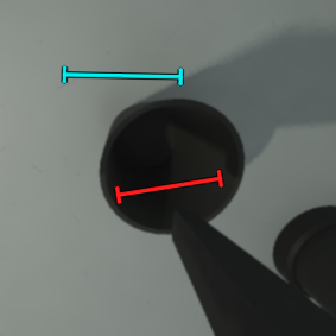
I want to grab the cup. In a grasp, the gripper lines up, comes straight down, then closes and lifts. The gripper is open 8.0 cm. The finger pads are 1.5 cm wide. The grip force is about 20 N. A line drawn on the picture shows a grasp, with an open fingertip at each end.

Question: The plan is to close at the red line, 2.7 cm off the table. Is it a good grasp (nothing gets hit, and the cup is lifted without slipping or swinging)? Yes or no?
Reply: No
